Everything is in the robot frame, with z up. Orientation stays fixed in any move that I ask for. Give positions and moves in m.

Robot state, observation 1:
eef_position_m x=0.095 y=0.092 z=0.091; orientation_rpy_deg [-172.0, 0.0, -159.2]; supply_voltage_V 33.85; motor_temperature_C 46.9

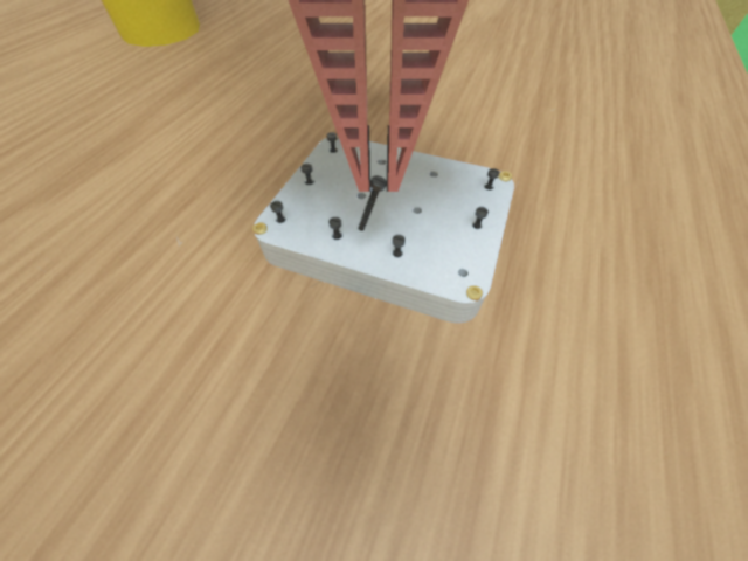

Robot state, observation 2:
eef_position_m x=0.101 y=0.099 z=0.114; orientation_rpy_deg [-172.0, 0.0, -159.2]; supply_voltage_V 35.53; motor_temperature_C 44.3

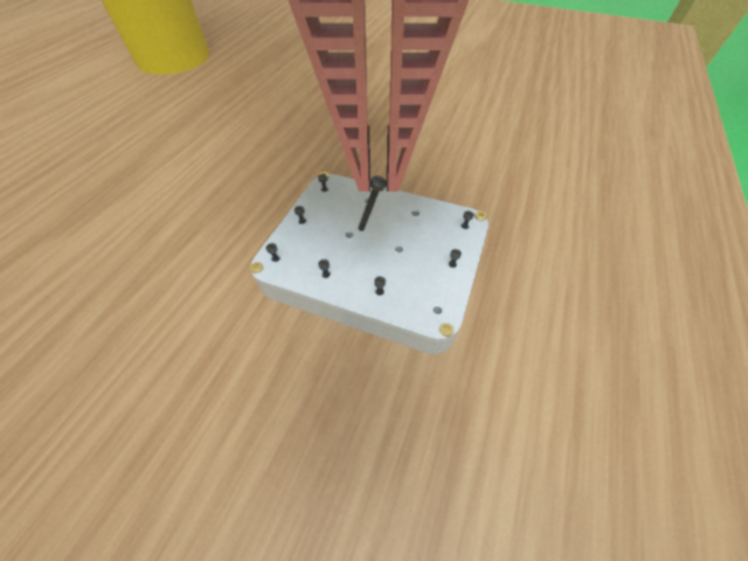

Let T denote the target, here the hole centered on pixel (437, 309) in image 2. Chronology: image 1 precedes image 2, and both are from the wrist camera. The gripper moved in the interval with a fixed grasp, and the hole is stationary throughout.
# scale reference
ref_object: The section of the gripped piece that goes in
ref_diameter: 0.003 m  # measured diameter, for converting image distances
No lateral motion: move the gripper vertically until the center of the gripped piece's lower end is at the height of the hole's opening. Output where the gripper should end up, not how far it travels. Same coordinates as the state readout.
x=0.101 y=0.099 z=0.079
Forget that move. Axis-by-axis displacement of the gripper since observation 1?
x=0.006 y=0.007 z=0.023
